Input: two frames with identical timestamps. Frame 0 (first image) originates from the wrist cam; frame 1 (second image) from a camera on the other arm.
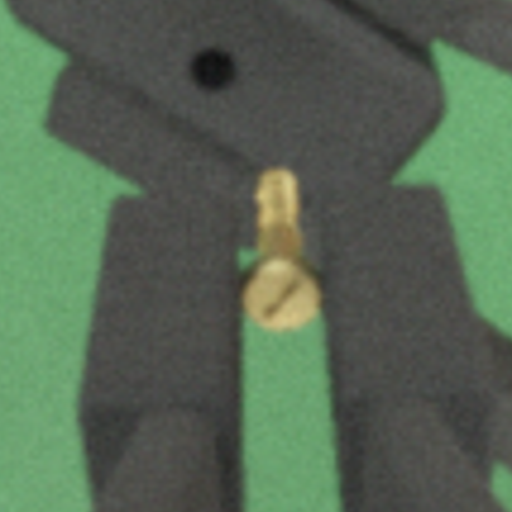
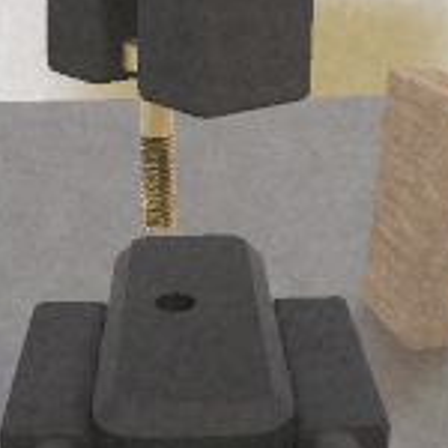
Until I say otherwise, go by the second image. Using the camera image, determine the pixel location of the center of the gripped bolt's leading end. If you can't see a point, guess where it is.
(159, 225)
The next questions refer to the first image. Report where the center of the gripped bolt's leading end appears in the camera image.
(276, 185)
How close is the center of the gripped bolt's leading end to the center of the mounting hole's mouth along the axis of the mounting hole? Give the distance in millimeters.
11.4 mm
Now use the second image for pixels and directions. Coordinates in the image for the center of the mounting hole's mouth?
(175, 302)
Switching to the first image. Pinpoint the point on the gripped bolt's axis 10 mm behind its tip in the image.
(279, 250)
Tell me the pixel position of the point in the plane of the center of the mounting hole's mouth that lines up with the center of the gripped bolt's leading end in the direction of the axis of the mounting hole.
(273, 121)
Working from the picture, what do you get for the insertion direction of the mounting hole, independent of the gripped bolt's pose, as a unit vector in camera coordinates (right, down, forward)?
[-0.11, -0.36, 0.93]
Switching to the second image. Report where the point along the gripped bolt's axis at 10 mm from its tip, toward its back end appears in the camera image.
(156, 116)
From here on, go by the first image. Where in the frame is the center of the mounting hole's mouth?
(213, 70)
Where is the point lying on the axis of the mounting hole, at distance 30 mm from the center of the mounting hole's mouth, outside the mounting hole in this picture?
(204, 255)
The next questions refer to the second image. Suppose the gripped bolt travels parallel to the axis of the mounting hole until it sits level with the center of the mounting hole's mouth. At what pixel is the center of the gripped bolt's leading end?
(163, 337)
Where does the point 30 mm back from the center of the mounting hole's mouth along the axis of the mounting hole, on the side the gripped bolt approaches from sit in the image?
(169, 4)
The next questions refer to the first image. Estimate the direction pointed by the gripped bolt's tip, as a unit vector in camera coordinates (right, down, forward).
[-0.11, -0.36, 0.93]
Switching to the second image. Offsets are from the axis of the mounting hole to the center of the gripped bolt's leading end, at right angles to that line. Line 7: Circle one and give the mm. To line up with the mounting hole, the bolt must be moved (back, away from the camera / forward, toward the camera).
Back, away from the camera, 7.1 mm
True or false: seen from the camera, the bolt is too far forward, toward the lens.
True
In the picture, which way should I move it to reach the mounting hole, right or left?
right
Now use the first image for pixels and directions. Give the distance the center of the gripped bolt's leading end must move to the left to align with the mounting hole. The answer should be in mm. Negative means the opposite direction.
5.3
